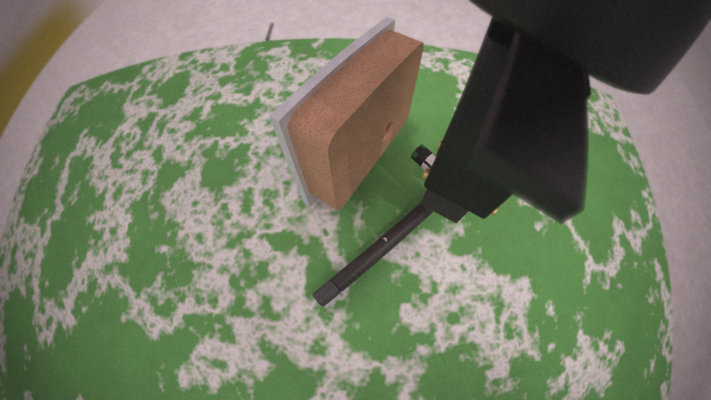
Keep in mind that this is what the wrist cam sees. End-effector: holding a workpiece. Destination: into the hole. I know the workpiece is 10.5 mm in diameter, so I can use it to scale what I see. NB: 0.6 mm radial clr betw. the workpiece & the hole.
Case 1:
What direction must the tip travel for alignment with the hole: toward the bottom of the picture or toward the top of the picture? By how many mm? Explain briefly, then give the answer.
Tip at (416, 150), hole at (387, 131)
Gap along the axis ≈ 22.1 mm
Pushed straight in, it lands at (383, 133)
Its miss has a component of 3.4 px toward the bottom of the picture
Scale that way ≈ 1.66 px/mm
Offset = 3.4 / 1.66 = 2.0 mm
=> 2.0 mm up

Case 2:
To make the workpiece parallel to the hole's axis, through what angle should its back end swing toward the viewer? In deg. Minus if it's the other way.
-8

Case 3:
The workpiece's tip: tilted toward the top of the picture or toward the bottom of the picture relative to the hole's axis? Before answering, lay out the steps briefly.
Tip at (416, 150)
10 mm back along its center line: (429, 162)
If it were straight, that would be at (431, 159)
The difference has a component of 3.8 px toward the bottom of the picture
At about 1.76 px/mm, that's 3.8 / 1.76 = 2.2 mm
Its back end leans asin(2.2 / 10) = 13° that way, so its tip points toward the top of the picture
=> Up

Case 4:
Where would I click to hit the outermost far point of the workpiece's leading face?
(418, 152)

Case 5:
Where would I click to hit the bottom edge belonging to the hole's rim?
(383, 139)

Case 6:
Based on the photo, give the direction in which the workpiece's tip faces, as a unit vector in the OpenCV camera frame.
[-0.66, -0.70, 0.28]

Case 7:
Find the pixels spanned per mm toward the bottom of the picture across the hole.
1.6

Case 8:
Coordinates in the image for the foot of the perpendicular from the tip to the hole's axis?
(419, 148)
